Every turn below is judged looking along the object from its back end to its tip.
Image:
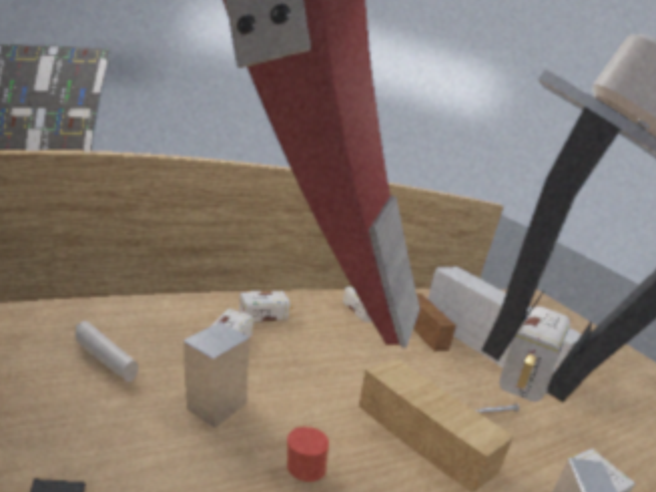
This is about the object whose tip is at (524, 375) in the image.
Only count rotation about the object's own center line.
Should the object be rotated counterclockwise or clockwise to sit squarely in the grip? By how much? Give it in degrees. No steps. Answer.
Counterclockwise, 14 deg
